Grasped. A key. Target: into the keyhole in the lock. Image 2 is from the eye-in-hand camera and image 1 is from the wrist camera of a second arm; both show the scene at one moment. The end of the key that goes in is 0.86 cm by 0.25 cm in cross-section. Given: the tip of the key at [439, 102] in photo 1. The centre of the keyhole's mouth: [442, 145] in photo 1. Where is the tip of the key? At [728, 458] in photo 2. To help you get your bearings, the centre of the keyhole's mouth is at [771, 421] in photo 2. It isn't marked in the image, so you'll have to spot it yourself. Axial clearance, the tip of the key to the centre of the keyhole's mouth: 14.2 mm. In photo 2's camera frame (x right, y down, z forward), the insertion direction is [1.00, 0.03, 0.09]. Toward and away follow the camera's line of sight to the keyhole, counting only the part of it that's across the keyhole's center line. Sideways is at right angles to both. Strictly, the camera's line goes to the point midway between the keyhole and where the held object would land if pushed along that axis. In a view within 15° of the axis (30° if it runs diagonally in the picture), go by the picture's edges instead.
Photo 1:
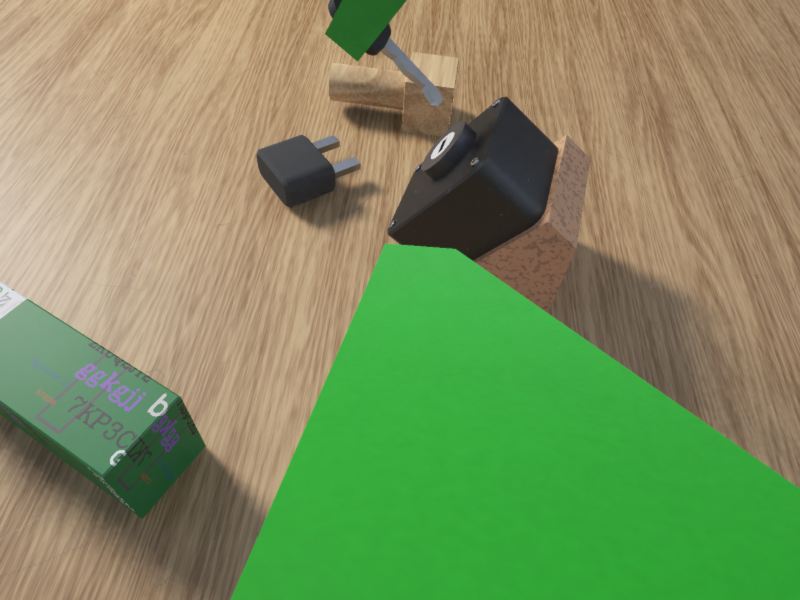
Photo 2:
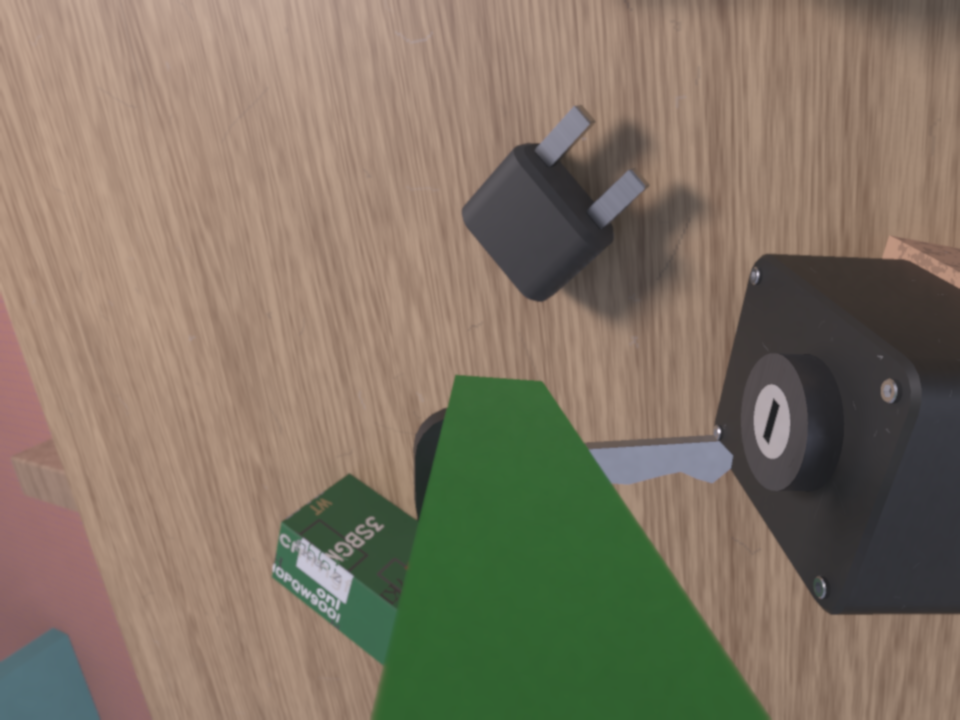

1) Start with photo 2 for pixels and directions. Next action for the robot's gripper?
Tilt the key's rear end 4° up in the image and 3° away from the camera, pivoting on its tip. Roll it 4° clockwise, as seen from its rear end. Shift the key 7.0 mm up in the image and 12.1 mm away from the camera. Then guide it straight in.
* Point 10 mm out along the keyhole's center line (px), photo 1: [425, 130]
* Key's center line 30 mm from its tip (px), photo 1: [386, 46]
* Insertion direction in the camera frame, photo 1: [0.75, 0.57, 0.34]
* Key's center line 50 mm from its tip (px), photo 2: [449, 476]
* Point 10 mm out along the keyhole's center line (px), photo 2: [722, 420]
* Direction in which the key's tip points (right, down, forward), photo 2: [0.99, -0.04, 0.15]
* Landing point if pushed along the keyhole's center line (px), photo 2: [804, 459]
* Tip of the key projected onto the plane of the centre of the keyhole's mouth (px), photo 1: [464, 126]
